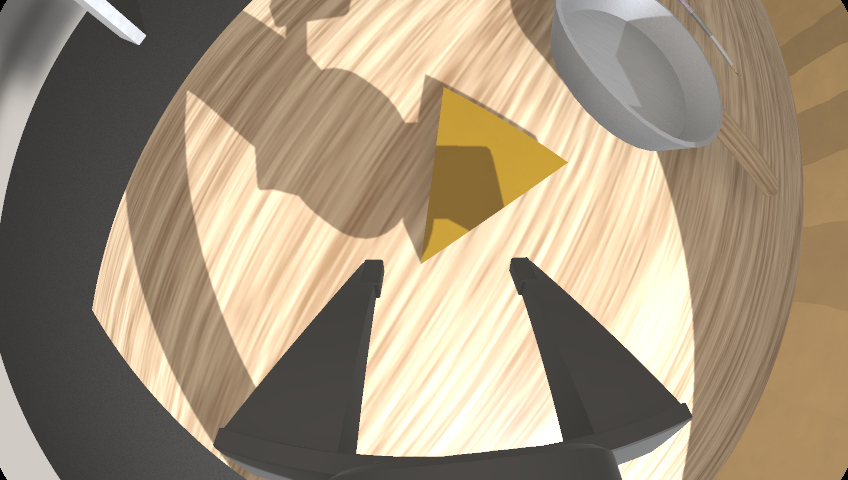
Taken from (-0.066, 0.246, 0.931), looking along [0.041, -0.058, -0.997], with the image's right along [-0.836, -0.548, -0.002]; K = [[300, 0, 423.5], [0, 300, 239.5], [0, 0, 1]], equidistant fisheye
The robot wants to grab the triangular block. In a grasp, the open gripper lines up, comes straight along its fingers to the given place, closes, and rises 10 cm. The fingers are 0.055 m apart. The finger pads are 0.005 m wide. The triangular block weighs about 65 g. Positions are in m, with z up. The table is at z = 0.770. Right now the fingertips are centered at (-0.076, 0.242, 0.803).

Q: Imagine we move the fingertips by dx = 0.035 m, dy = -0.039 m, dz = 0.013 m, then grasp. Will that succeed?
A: No

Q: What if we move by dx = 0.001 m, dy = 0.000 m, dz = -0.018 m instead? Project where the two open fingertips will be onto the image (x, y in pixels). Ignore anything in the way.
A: (388, 265) and (498, 263)

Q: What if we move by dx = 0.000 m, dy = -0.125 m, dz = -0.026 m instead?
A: (508, 89) and (586, 99)

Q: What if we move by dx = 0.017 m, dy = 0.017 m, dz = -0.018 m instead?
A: (342, 275) and (452, 275)

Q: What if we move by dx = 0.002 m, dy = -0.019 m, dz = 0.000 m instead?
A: (403, 227) and (526, 226)

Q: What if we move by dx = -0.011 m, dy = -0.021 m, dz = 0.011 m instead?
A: (433, 238) and (562, 237)
